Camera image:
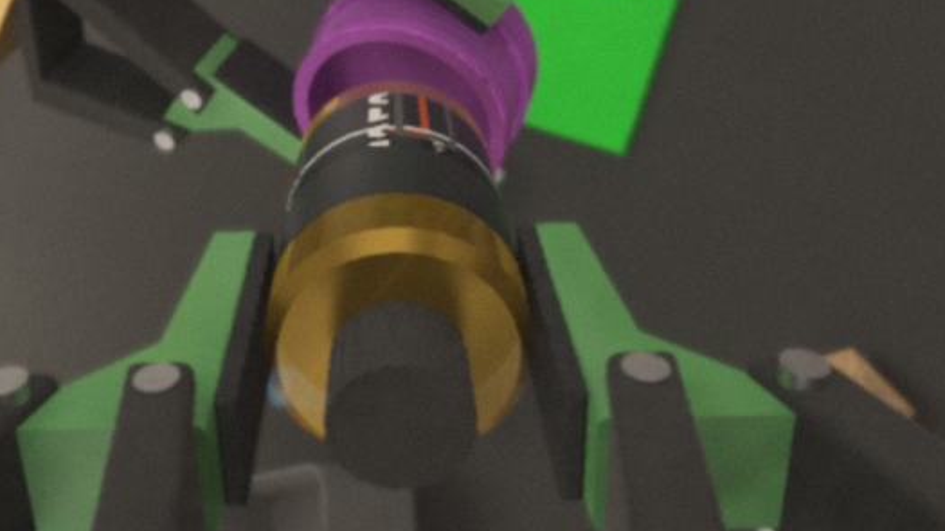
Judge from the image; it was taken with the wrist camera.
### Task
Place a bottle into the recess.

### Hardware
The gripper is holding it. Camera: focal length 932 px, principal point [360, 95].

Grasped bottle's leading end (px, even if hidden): [392, 165]
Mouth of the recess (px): [396, 122]
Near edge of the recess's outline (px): [429, 52]
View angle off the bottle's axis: 25°
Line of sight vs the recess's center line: 41°
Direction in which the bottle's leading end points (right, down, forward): [0.02, -0.35, 0.94]
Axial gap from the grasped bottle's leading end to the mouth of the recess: 1.13 cm
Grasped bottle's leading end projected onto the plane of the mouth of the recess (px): [410, 127]
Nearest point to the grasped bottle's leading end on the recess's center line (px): [377, 161]
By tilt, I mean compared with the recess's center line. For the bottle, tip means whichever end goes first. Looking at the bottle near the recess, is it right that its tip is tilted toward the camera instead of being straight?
No
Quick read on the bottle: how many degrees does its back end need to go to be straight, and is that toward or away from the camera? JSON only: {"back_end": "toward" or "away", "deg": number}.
{"back_end": "away", "deg": 21}
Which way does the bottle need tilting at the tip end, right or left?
Right
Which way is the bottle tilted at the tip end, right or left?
Left
